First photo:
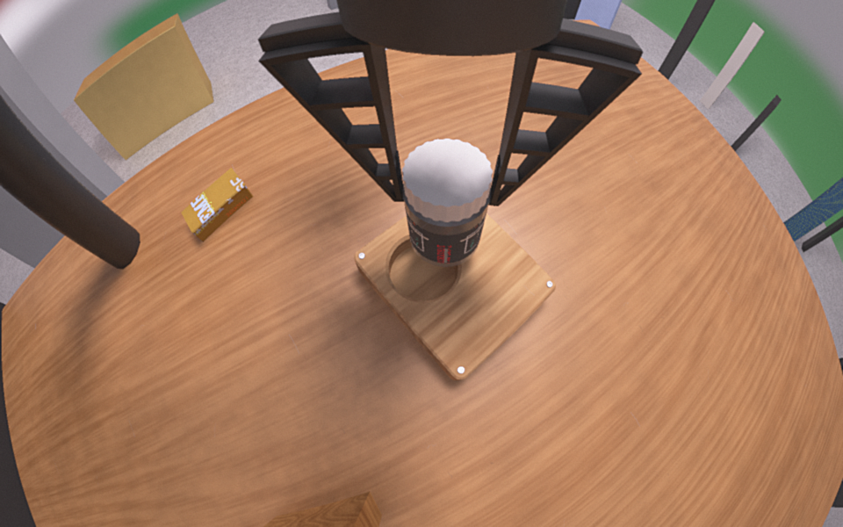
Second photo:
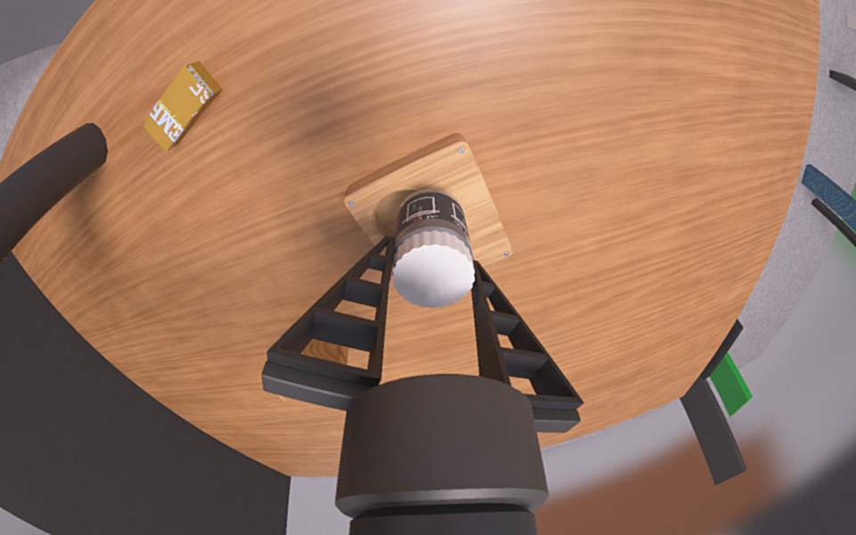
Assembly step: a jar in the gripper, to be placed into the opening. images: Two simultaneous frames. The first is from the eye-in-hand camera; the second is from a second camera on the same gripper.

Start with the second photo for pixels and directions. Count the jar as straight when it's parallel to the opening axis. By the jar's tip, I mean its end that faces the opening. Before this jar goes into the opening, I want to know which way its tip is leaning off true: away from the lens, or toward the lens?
Away from the lens
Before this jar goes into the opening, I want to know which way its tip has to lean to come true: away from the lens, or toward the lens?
Toward the lens
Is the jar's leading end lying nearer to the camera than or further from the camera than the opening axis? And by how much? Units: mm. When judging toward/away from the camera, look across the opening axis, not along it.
Nearer, 9.4 mm
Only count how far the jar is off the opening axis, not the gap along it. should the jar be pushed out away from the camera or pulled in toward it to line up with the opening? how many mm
pushed out away from the camera, 9.4 mm
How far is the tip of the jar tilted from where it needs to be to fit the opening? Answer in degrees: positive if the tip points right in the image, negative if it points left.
+3.0°
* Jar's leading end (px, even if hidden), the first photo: x=444, y=236
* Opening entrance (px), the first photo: x=423, y=265
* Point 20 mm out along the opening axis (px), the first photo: x=424, y=252
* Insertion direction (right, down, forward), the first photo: [-0.02, 0.38, 0.93]
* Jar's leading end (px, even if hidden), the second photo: x=430, y=217
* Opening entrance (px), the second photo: x=406, y=220
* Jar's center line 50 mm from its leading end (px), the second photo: x=432, y=265
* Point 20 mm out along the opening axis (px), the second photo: x=406, y=237
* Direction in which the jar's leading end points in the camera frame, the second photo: [-0.01, -0.61, 0.79]
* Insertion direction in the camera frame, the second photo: [-0.07, -0.65, 0.76]
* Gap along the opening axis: 13.5 mm
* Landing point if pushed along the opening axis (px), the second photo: x=429, y=206
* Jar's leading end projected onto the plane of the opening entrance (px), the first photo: x=443, y=245
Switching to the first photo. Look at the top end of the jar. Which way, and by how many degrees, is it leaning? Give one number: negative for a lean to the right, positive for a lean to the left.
+3.9°
